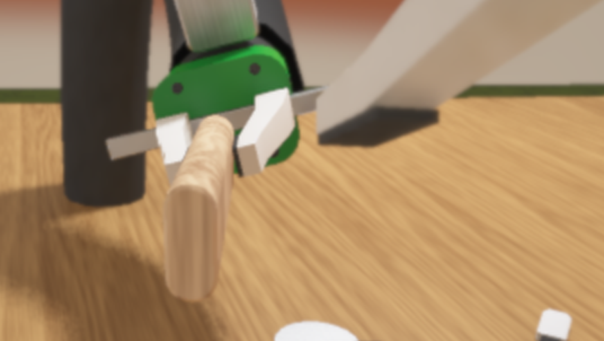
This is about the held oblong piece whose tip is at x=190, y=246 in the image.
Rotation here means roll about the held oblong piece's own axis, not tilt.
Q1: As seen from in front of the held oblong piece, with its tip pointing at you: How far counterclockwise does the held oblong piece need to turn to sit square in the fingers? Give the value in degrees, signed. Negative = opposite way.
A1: 14

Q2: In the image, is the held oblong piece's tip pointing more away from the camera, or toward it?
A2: Toward

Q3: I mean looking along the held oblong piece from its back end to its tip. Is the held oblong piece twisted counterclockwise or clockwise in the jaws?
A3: Counterclockwise

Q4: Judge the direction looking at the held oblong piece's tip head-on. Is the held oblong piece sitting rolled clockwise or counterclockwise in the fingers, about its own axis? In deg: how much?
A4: Clockwise, 14°

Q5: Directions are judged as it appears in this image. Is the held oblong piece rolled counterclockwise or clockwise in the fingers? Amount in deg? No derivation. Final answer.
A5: Clockwise, 14°
